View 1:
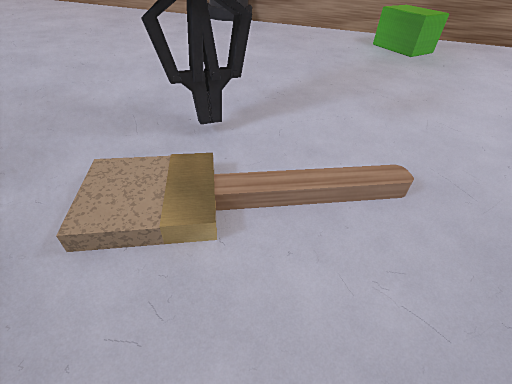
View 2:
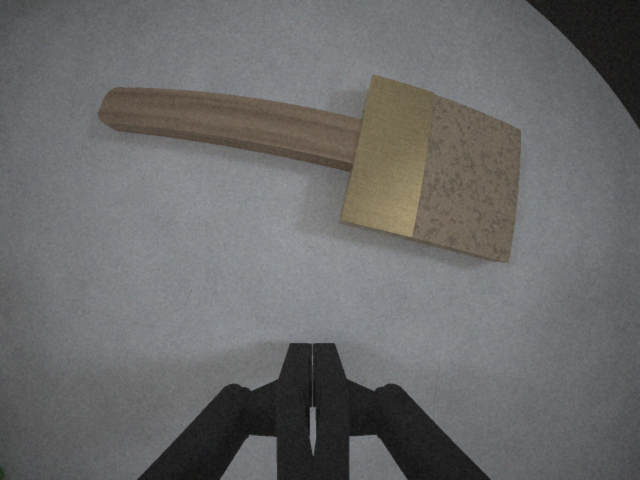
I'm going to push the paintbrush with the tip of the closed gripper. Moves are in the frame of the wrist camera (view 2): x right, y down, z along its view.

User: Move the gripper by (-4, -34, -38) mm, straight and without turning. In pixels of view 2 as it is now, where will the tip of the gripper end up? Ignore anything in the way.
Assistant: (288, 278)

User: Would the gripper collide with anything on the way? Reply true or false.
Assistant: false
